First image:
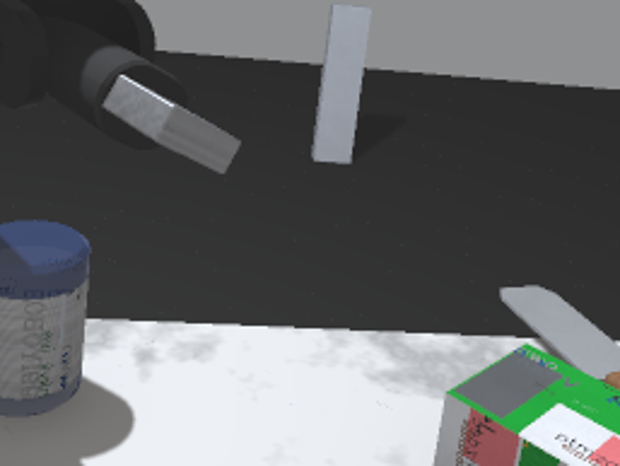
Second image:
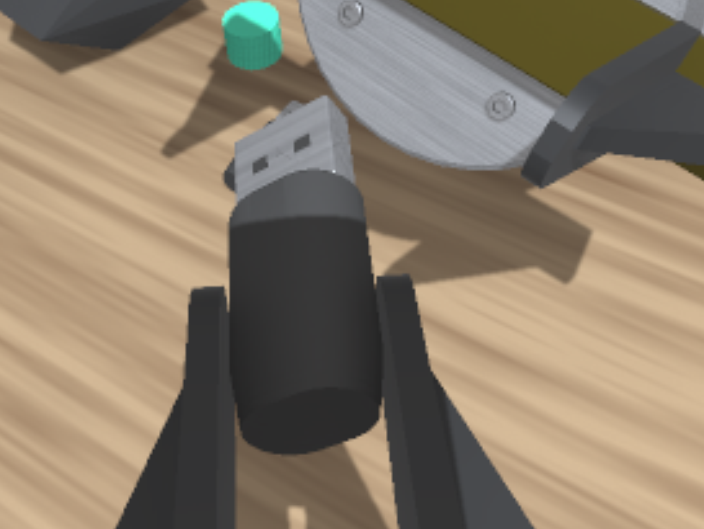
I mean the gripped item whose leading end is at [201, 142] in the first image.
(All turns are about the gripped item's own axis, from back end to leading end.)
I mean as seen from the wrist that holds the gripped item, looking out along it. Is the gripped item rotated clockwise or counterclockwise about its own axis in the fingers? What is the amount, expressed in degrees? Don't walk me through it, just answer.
Counterclockwise, 31 degrees
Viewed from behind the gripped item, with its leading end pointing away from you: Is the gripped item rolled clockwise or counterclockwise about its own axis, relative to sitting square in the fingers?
Counterclockwise
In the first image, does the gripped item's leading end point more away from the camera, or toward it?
Toward
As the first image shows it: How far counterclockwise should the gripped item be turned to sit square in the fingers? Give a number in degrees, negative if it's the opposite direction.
+31
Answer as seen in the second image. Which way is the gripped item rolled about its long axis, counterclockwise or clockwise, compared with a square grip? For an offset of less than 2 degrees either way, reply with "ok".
Counterclockwise
